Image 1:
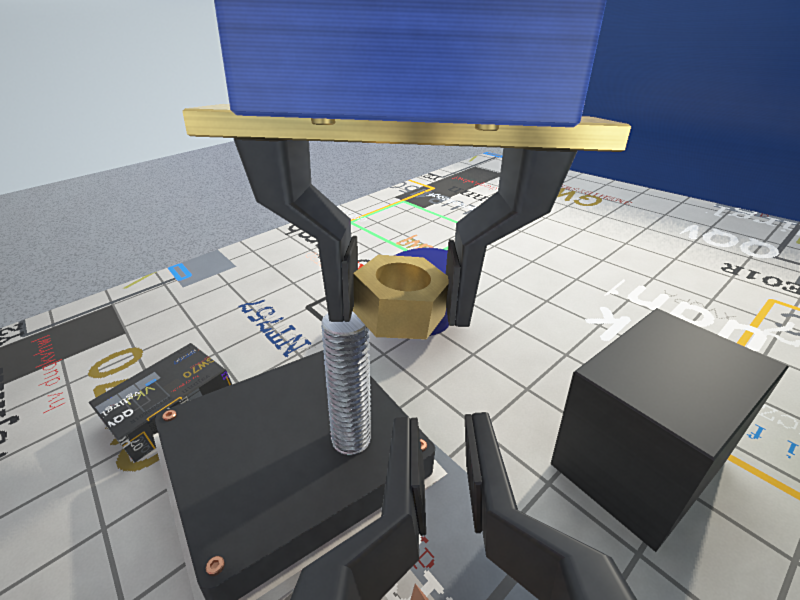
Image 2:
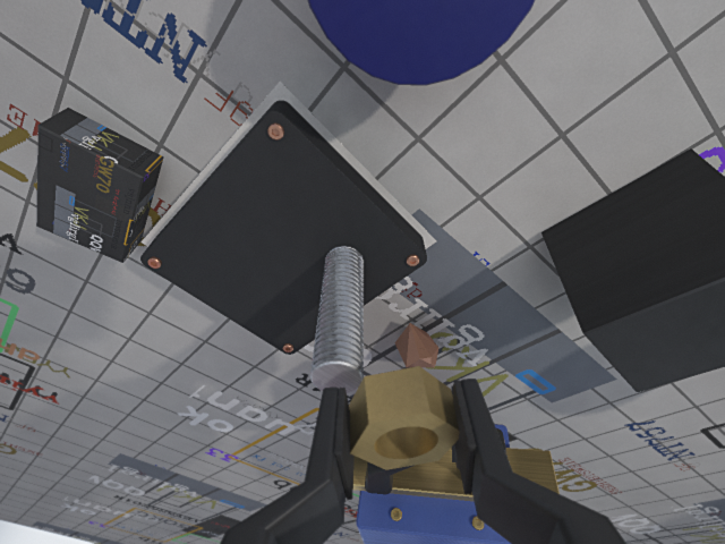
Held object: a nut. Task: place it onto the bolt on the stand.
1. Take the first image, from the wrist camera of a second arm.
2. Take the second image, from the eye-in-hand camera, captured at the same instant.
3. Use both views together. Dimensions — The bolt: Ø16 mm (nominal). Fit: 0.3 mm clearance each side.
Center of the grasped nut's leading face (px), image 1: x=398, y=313
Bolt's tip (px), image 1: x=345, y=319
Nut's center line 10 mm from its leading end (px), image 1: x=402, y=286
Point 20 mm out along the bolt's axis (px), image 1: x=342, y=265
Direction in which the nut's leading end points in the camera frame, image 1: [-0.11, 0.83, 0.55]
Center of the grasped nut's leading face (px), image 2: x=398, y=397
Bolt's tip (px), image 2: x=336, y=379
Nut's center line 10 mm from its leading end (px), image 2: x=404, y=430
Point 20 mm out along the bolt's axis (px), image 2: x=332, y=445
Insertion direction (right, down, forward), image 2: [0.00, -0.62, 0.79]
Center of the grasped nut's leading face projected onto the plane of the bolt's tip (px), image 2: x=397, y=381
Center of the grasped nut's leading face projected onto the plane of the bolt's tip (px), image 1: x=398, y=326

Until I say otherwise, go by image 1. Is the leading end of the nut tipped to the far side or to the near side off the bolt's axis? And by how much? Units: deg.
2° to the far side

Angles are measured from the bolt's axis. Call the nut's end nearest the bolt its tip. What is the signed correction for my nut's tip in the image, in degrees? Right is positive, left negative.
4°

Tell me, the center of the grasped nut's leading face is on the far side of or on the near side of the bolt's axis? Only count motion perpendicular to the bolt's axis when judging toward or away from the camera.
Near side
